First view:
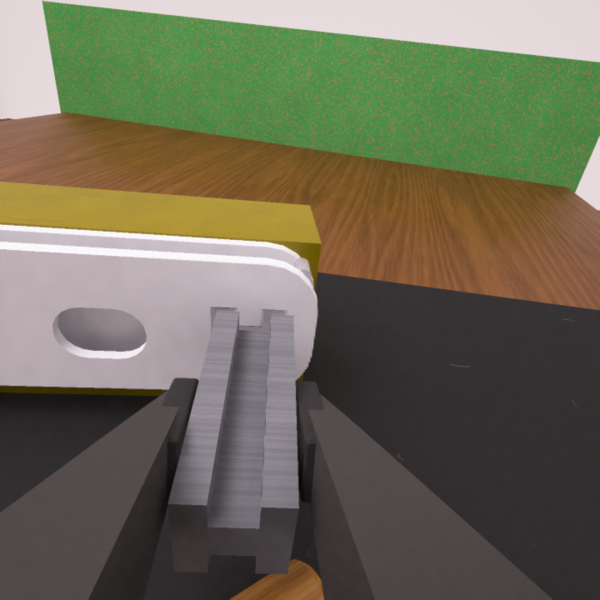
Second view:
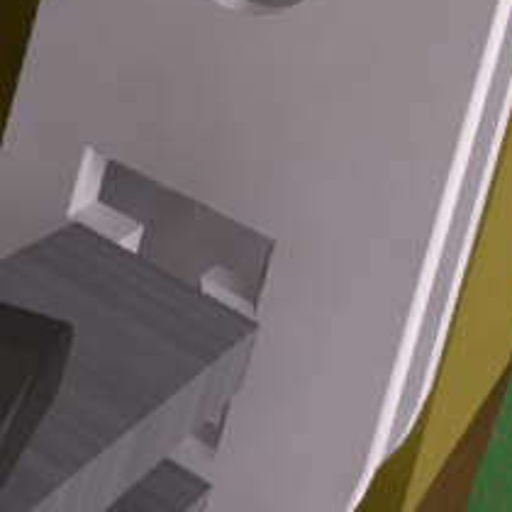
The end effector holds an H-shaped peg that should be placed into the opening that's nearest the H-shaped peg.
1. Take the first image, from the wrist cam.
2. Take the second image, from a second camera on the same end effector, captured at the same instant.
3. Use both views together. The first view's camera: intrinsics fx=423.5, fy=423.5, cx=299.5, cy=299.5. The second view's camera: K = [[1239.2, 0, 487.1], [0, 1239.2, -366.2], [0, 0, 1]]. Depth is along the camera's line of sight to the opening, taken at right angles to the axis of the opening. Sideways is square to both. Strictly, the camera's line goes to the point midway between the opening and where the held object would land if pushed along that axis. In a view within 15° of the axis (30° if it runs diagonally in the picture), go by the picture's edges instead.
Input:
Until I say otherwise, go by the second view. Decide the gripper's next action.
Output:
Tilt the H-shaped peg's rear end 3 deg toward the bottom of the picture, pivoting on its tip. Shift the H-shaped peg 5.1 mm toward the top of the picture and 1.3 mm away from the viewer. Then push it straight in.
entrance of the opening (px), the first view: (248, 339)
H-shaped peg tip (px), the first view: (253, 343)
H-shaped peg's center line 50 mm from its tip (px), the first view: (237, 499)
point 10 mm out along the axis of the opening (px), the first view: (247, 359)
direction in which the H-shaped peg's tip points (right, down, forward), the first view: [-0.03, -0.53, 0.85]
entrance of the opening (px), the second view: (148, 299)
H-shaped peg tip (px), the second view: (132, 380)
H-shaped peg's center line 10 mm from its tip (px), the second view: (62, 433)
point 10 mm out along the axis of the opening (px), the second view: (85, 347)
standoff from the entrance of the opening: 8.4 mm
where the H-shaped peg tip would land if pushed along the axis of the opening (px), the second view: (183, 337)
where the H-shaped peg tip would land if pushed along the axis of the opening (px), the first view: (254, 327)

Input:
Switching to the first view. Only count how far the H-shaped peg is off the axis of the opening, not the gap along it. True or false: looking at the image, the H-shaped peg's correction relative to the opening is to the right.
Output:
False

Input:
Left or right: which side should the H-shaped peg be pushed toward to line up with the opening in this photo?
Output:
left

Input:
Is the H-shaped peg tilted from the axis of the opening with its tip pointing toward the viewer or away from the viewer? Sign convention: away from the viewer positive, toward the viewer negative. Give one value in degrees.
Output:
-1
